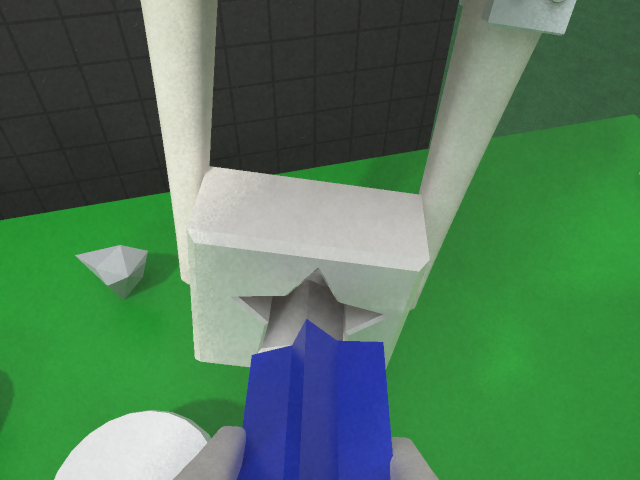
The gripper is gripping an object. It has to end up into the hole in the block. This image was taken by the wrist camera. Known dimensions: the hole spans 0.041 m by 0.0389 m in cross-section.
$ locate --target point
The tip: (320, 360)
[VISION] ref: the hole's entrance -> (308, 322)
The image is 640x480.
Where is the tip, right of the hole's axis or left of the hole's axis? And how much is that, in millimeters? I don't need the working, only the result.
right, 4.1 mm
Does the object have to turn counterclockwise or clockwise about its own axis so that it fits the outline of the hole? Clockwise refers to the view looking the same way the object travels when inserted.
clockwise
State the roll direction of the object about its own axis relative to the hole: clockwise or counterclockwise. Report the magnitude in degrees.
counterclockwise, 18°
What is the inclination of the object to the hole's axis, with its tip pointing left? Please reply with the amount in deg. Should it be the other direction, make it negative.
2
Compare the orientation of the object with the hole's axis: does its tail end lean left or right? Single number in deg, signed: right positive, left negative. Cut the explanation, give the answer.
2
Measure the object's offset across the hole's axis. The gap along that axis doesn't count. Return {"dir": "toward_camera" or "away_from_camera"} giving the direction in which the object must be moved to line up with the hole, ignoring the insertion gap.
{"dir": "away_from_camera"}
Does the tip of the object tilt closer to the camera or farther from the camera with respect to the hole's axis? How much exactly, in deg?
farther, 1°
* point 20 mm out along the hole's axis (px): (302, 384)
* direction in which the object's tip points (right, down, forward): [0.02, -0.69, 0.72]
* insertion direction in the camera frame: [0.05, -0.70, 0.71]
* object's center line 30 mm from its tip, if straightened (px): (313, 479)
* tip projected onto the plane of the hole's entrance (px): (323, 312)
